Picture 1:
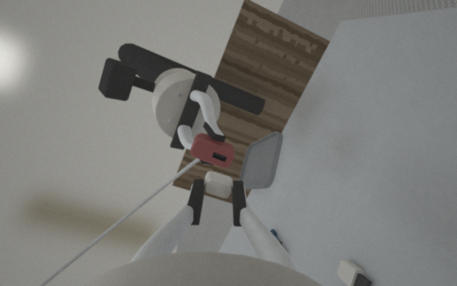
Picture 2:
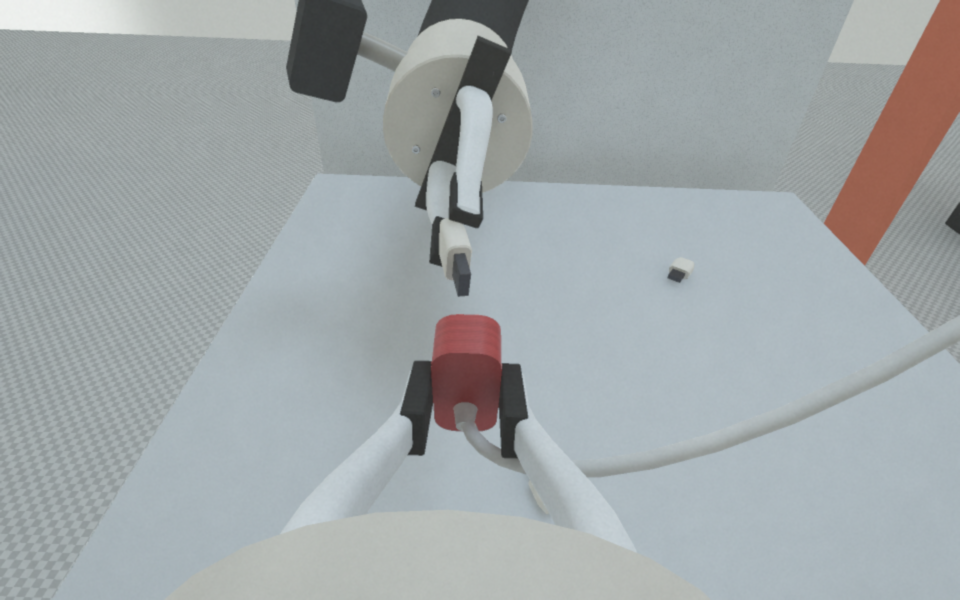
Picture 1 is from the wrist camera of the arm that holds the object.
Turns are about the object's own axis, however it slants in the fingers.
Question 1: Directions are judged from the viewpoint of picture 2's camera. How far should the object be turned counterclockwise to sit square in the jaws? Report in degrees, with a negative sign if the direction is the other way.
-17
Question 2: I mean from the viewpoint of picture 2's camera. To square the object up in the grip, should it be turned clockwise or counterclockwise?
Clockwise
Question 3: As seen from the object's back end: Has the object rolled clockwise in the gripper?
Yes
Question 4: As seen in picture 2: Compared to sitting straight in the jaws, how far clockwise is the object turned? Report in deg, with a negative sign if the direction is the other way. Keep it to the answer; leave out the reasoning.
-17
